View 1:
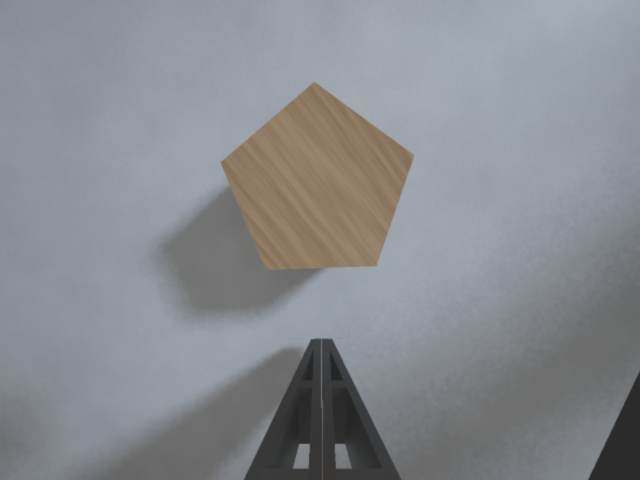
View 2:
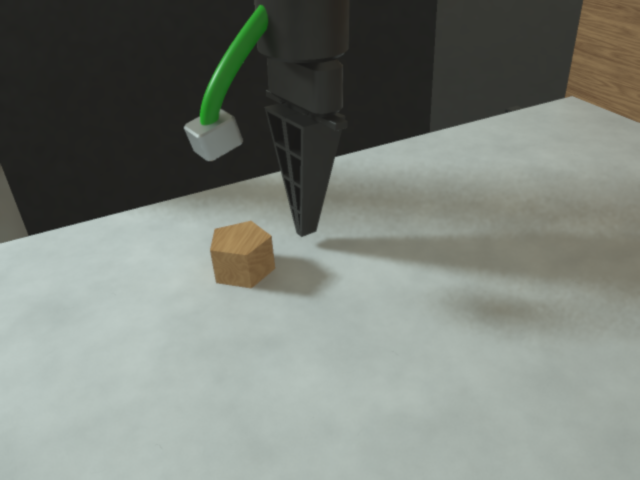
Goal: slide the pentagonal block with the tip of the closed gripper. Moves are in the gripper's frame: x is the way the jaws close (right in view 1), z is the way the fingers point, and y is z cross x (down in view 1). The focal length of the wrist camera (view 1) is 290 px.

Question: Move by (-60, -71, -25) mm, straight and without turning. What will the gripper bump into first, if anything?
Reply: Nothing

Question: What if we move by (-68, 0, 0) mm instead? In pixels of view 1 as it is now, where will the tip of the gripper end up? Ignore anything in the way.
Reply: (156, 357)

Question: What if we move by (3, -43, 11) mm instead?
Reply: (327, 247)

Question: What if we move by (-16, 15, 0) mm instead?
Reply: (283, 386)

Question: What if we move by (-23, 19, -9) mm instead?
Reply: (263, 412)

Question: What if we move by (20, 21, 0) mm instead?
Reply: (368, 398)
